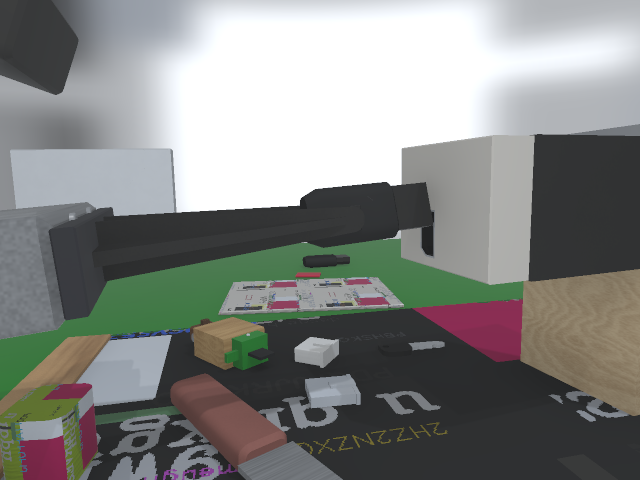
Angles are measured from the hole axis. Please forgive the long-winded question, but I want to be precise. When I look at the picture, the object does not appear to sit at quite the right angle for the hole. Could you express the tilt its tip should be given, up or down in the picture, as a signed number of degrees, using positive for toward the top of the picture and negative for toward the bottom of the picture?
-4°

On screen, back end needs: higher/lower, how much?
Higher, 4°

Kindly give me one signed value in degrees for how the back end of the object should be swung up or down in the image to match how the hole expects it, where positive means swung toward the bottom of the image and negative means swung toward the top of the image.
-4°

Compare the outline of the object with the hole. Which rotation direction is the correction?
Clockwise

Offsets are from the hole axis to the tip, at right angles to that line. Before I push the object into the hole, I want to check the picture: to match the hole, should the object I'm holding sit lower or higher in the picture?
lower

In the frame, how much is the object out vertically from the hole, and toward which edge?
12.2 mm, toward the top edge

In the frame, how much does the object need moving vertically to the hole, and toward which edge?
12.2 mm, toward the bottom edge
